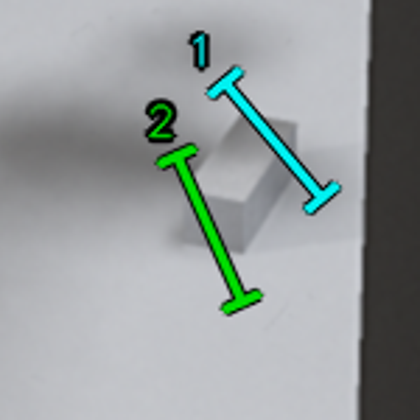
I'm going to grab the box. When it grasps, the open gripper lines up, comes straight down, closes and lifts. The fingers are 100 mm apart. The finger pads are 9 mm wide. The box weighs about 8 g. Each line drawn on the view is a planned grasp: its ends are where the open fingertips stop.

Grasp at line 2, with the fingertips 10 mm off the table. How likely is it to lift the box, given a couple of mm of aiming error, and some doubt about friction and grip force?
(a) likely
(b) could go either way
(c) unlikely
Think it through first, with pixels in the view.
Open fingertips: (177, 156) and (241, 301)
Way in: clear.
The fingers overlap it by 12 mm from their tips.
They meet a corner or a slope.
That's too steep for friction to hold.
Answer: c
